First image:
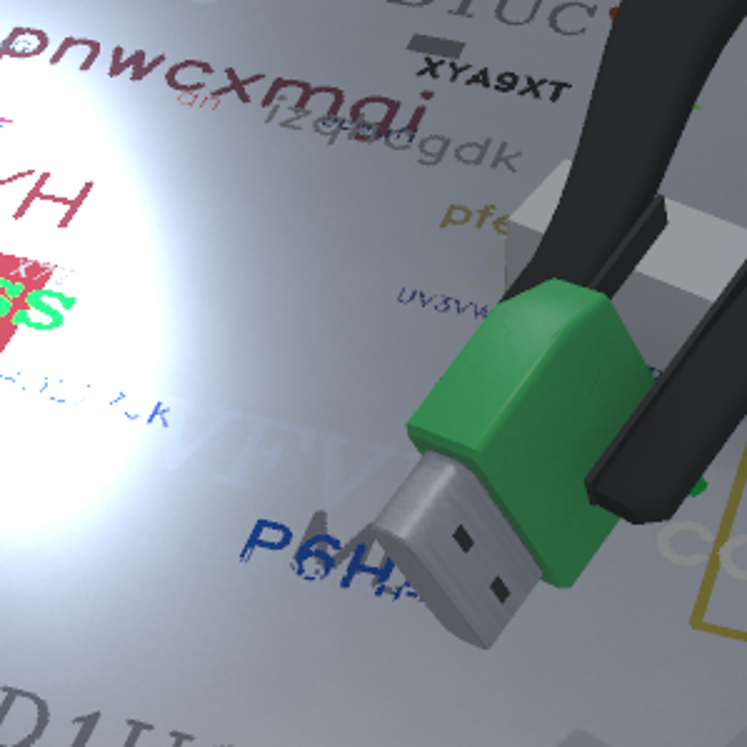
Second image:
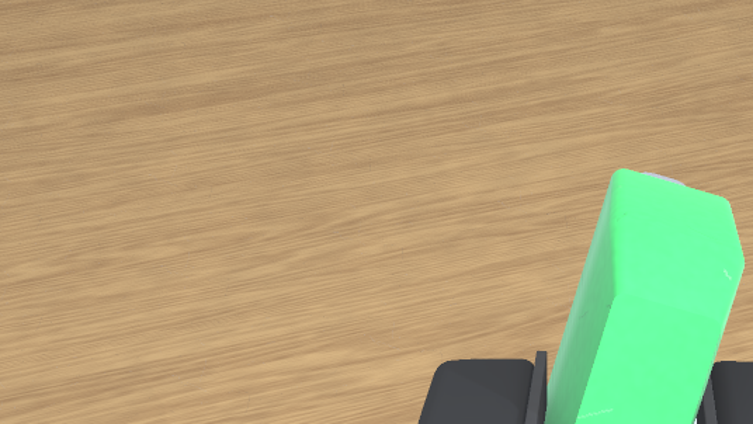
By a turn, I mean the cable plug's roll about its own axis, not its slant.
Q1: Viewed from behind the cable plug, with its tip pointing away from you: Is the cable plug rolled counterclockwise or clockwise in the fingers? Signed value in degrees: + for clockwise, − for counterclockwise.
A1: +16

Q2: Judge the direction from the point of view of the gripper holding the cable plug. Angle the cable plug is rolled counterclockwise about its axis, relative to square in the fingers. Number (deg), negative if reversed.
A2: -16

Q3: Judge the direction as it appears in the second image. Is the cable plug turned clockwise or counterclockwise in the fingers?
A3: clockwise

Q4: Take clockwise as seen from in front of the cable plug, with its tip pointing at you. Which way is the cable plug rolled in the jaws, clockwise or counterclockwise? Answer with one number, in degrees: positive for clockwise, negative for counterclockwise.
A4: -16
